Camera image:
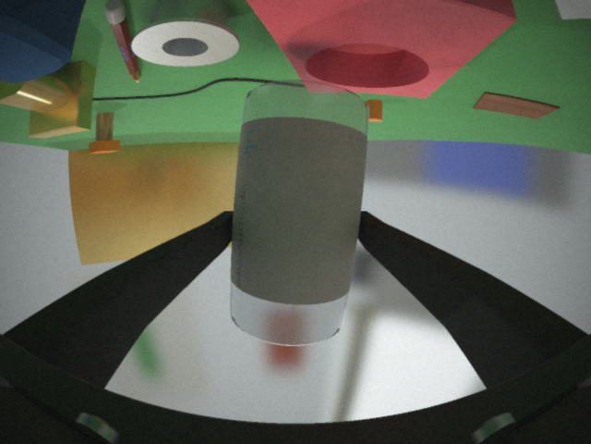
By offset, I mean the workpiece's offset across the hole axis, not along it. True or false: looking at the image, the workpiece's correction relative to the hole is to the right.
True
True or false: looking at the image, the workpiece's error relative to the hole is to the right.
False
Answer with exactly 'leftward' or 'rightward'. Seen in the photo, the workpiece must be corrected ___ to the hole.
rightward
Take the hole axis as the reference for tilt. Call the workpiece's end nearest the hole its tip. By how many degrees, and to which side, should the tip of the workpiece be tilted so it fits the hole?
3° to the left
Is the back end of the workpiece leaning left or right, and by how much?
Left, 3°
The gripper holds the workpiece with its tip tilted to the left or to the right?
The tip is tilted to the right.
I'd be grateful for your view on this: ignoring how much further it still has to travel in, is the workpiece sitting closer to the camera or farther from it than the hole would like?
closer
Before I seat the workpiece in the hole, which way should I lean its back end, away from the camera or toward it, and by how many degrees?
Away from the camera, by 6 degrees.
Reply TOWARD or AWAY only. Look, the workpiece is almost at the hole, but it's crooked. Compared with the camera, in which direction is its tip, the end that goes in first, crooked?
AWAY
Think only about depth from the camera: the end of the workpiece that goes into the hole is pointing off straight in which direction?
Away from the camera
